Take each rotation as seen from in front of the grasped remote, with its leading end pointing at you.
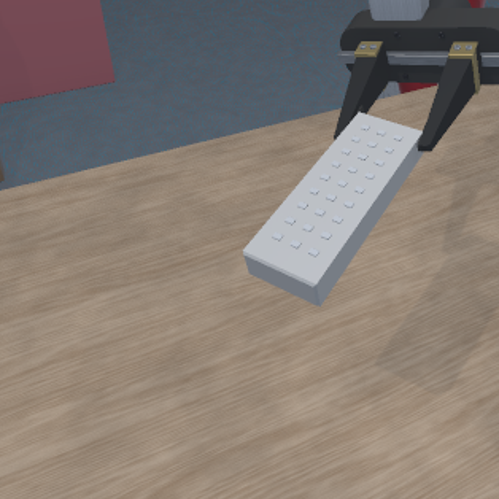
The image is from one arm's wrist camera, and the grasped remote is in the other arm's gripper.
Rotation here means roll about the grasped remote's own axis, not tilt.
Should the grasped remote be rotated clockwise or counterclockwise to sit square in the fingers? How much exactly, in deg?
Counterclockwise, 9 degrees
